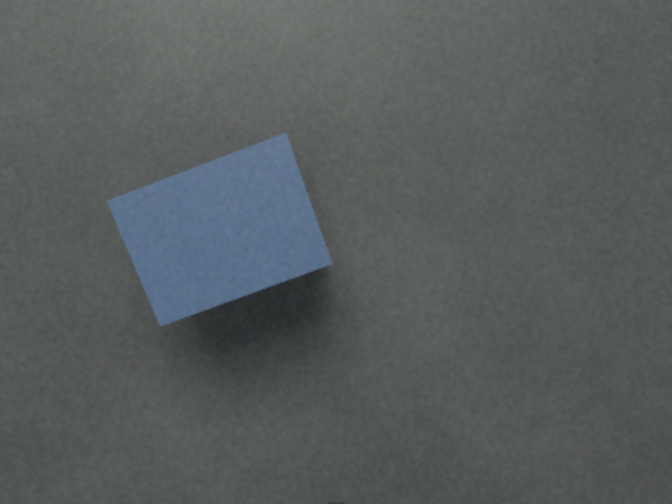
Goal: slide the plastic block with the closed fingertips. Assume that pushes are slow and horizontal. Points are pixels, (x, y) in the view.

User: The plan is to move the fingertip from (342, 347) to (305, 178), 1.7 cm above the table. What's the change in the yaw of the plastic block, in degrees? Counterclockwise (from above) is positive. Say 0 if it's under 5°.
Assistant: 49
